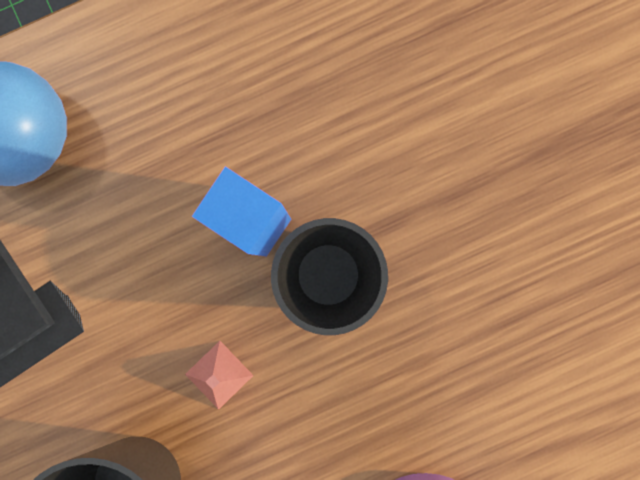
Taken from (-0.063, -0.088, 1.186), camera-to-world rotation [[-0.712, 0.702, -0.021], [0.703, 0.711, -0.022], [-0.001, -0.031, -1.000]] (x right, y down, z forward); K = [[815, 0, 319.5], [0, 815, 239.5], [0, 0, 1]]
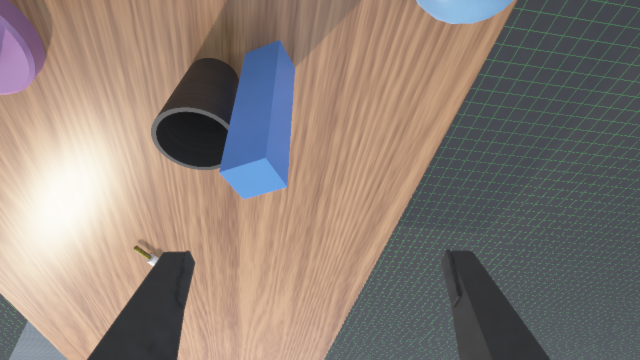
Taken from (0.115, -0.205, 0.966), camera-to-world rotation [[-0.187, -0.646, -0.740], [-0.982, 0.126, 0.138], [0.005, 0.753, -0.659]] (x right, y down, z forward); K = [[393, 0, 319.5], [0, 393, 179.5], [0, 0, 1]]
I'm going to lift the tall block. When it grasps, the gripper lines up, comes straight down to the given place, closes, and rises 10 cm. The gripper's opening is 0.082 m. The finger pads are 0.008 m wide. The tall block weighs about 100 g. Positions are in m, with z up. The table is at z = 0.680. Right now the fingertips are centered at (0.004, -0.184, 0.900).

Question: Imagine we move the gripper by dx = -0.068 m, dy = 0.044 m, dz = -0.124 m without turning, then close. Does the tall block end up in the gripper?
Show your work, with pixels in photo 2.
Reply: Open fingertips: (212, 152) and (333, 151)
Their height above the table: 0.096 m
Way in: clear.
The fingers overlap it by 0.034 m from their tips.
Width at the pads: 0.033 m
Once gripped, the pads press on it about 10° from head-on.
Weight: about 100 g
Center of mass: (263, 111), 0.011 m horizontally from the middle of where it's gripped
The pads can hold that.
Answer: Yes
